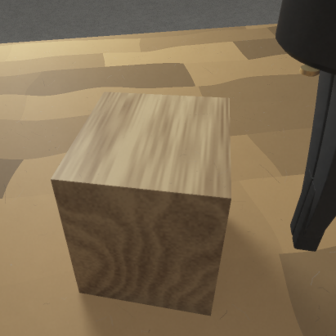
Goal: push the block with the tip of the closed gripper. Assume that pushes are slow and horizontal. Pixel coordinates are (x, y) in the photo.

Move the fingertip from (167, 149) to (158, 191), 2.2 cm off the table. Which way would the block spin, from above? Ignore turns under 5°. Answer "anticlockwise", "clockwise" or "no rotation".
no rotation
